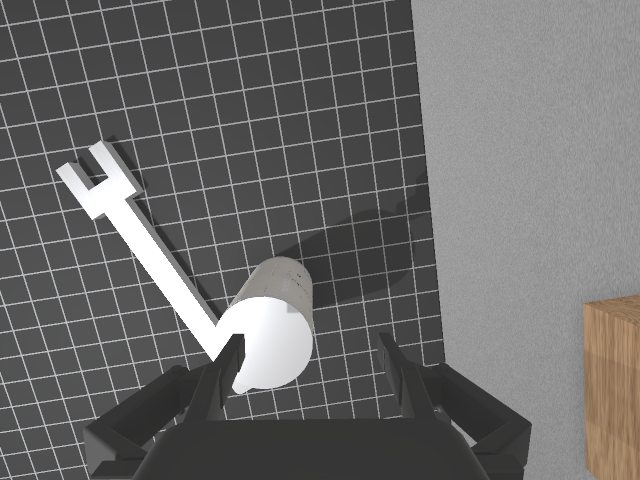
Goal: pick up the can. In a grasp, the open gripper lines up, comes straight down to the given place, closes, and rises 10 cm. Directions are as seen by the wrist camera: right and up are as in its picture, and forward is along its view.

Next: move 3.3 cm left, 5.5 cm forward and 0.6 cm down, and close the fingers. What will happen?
It's held firmly, and lifts cleanly.
